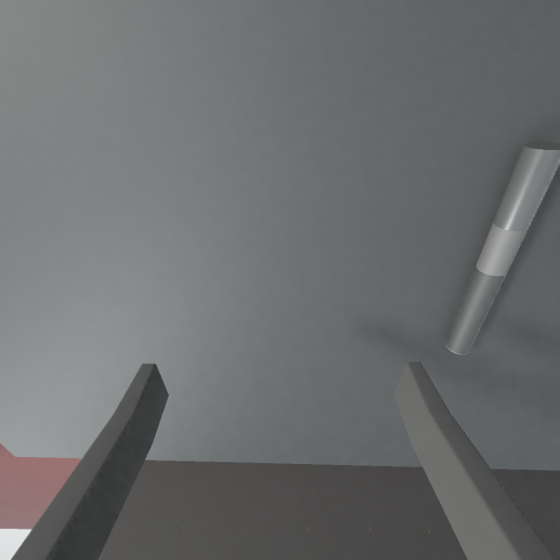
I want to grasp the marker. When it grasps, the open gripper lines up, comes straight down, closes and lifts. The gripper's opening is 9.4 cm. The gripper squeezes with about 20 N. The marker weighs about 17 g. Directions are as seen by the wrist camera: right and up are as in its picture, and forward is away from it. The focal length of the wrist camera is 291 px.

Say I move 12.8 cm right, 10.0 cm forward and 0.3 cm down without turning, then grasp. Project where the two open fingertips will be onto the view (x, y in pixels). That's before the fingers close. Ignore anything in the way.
(389, 338) and (516, 337)

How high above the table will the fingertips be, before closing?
0.7 cm

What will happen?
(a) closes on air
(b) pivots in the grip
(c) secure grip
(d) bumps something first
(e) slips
c
